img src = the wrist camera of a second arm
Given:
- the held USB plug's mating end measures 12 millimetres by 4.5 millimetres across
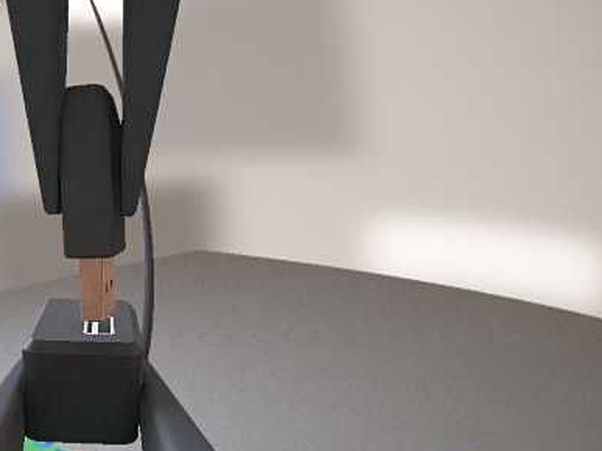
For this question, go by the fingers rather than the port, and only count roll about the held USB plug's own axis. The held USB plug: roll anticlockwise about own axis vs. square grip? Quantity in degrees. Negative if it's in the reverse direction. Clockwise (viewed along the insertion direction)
-11

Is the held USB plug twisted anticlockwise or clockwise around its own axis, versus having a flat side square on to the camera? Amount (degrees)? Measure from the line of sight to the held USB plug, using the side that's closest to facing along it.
Clockwise, 12°

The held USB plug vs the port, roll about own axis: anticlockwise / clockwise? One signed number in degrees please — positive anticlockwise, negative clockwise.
-11

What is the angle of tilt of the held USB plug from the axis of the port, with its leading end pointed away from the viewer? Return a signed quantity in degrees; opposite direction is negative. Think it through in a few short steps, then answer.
If it were straight, the held USB plug would be seen about 74° from end-on
It's seen about 78° from end-on
Its rear end leans 78 - 74 = 4° away from the viewer, so its leading end points toward the viewer
Answer: -4

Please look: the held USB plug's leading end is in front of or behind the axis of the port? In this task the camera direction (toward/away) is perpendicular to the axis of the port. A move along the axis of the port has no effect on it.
In front

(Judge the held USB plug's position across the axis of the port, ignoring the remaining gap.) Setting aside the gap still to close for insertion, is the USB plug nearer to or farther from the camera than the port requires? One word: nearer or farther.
nearer

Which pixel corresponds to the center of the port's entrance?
(99, 324)

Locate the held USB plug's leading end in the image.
(98, 314)

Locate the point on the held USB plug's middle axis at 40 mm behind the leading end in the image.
(91, 110)

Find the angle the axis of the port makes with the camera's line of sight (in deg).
73°

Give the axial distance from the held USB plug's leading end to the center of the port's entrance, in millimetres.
5.6 mm

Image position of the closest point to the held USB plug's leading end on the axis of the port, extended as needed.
(99, 300)

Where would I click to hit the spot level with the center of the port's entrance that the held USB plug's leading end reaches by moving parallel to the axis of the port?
(98, 341)
